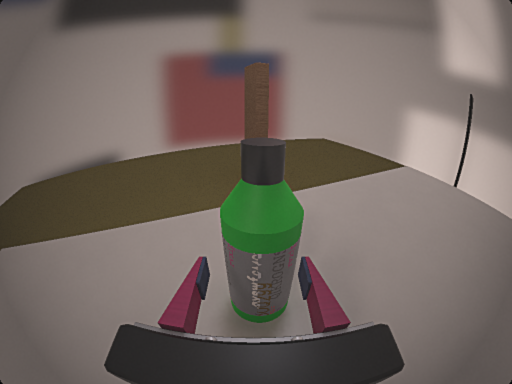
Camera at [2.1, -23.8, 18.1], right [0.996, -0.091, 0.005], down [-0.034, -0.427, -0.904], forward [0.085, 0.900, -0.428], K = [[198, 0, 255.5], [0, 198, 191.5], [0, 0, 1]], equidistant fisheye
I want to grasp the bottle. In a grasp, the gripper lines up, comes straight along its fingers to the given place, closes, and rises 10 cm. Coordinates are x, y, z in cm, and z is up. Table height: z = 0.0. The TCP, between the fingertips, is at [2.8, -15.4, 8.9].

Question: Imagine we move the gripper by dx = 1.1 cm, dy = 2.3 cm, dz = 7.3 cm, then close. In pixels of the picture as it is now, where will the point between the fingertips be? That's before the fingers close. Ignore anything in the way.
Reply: [270, 138]

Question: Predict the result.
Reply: A finger catches its edge, and pushes it aside.
